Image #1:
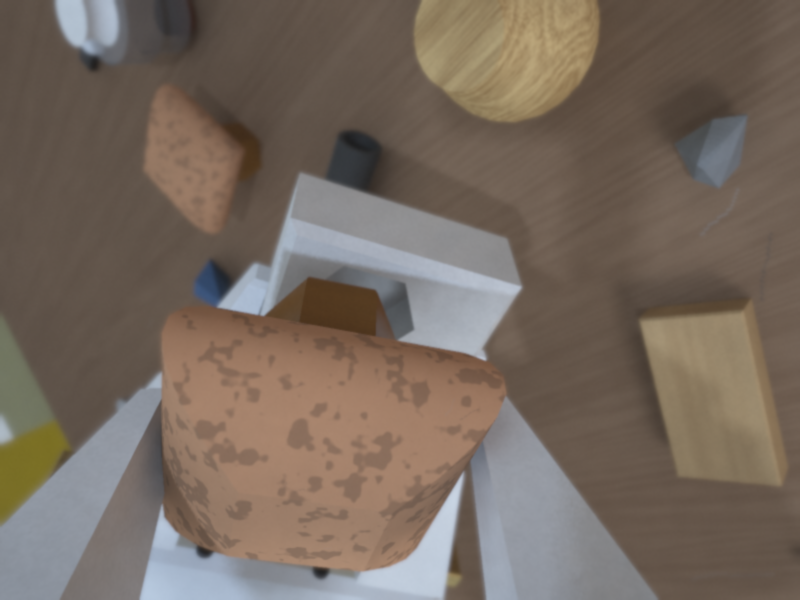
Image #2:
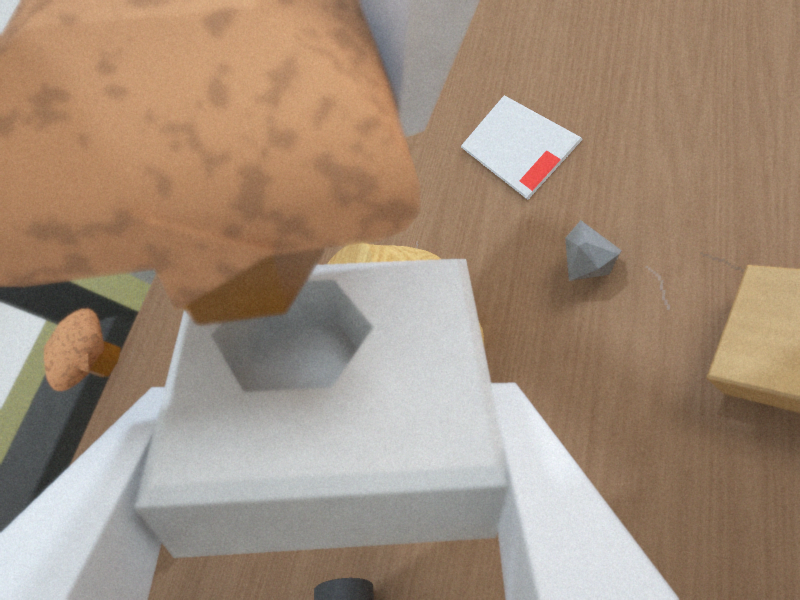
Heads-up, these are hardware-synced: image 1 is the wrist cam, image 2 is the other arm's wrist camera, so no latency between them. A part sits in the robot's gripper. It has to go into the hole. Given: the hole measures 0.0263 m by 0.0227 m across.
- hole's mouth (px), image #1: [357, 314]
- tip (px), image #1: [331, 323]
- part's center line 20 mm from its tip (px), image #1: [321, 406]
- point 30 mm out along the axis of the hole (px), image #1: [353, 428]
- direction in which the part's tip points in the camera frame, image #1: [0.00, -0.66, 0.75]
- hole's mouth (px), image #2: [292, 331]
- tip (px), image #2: [243, 267]
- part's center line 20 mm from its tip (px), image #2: [210, 160]
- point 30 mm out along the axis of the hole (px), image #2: [260, 177]
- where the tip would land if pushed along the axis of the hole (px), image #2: [255, 311]
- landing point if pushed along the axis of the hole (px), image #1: [334, 290]

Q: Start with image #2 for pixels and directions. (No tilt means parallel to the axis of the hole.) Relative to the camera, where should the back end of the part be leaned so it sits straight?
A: Away from the camera

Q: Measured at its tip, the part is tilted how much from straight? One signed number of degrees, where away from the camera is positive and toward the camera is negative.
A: +2°

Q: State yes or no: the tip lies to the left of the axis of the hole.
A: yes

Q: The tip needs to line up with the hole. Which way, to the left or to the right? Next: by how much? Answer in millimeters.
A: 5.1 mm right

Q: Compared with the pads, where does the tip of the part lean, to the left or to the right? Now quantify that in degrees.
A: 2° right

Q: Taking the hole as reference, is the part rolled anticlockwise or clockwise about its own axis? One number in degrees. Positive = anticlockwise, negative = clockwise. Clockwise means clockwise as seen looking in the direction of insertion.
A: 6

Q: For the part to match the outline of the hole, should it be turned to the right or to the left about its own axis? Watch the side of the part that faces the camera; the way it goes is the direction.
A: left

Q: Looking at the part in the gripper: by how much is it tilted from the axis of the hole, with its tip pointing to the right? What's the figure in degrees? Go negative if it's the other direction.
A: 1

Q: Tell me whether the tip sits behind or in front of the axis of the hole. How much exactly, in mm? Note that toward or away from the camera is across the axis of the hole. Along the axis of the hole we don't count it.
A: 6.3 mm behind

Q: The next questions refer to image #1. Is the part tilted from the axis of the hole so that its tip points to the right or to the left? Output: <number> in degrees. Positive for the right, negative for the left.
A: 1

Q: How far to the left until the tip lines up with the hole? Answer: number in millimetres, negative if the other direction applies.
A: -5.0
